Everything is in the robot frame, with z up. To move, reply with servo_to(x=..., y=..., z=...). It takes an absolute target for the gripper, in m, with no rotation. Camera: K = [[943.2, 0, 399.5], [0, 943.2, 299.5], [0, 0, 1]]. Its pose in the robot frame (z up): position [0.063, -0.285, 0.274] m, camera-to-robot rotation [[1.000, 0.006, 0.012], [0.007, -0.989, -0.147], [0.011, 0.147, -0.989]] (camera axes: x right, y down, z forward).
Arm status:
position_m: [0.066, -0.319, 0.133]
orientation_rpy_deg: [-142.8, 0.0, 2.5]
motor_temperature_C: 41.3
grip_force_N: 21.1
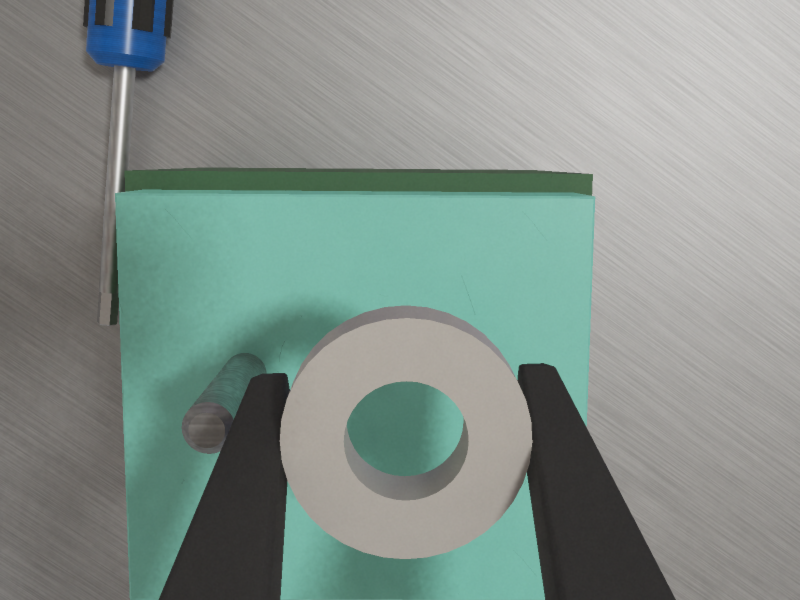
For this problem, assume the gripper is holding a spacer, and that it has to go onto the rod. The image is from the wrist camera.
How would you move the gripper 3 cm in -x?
servo_to(x=0.036, y=-0.319, z=0.133)
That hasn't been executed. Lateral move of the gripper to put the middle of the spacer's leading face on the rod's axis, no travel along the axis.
servo_to(x=0.035, y=-0.323, z=0.133)
